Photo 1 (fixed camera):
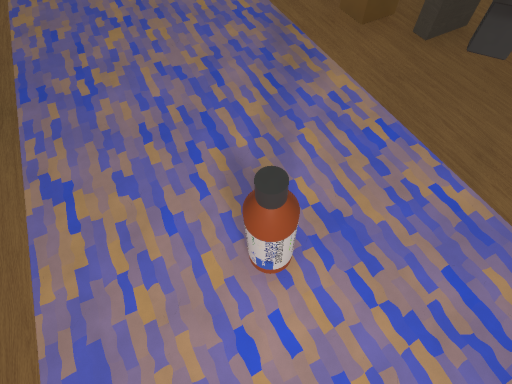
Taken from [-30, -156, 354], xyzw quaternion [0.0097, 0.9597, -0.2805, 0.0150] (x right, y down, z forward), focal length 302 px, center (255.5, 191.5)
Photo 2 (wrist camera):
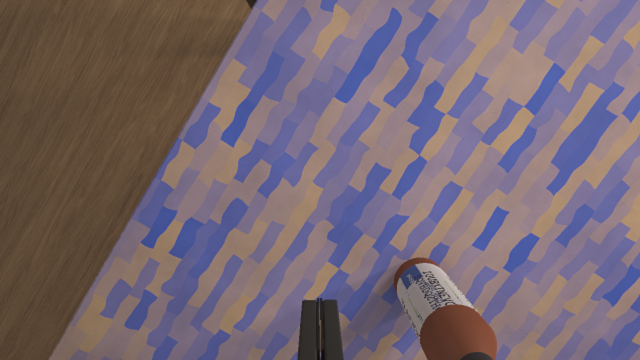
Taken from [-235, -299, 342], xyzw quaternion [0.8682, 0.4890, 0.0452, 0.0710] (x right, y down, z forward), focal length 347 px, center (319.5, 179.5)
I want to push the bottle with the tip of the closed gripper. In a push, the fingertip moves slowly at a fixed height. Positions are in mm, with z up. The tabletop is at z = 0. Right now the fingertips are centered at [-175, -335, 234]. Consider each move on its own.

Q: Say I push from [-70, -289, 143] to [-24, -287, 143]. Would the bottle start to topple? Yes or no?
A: Yes

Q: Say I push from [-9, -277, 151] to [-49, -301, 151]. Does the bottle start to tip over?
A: Yes.
